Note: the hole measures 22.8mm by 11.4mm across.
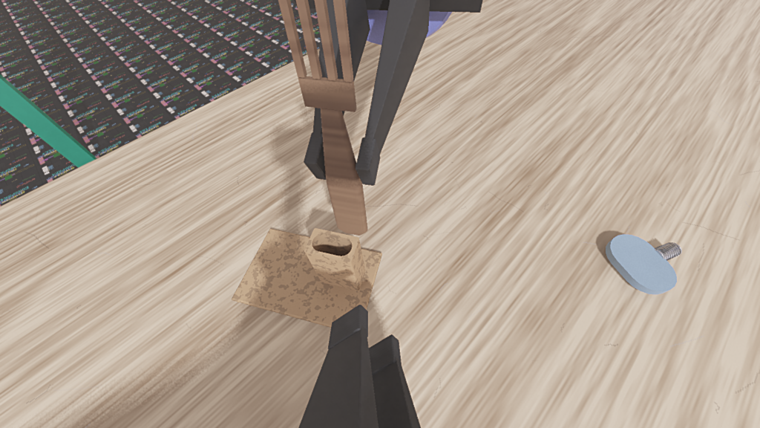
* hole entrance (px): [331, 244]
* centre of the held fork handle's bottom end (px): [353, 231]
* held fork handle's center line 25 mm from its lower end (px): [347, 199]
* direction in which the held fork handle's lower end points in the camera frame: [0.04, 0.64, 0.76]
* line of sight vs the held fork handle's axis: 37.4°
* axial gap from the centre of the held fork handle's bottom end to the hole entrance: 8 mm
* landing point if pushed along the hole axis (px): [354, 239]
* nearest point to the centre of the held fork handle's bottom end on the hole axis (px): [329, 237]
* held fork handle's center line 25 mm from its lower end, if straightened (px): [346, 204]

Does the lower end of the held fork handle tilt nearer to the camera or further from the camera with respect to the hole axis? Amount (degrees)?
5.4° nearer

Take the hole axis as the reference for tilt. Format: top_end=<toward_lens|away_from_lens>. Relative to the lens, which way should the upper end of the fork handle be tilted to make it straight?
top_end=toward_lens

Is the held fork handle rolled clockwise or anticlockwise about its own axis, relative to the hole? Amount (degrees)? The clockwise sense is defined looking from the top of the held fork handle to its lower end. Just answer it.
0.1° anticlockwise

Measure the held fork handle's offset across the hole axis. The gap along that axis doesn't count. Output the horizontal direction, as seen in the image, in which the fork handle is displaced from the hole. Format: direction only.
right

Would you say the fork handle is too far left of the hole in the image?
No

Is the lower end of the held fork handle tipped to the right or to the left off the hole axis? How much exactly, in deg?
1.9° left

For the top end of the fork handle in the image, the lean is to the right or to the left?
right
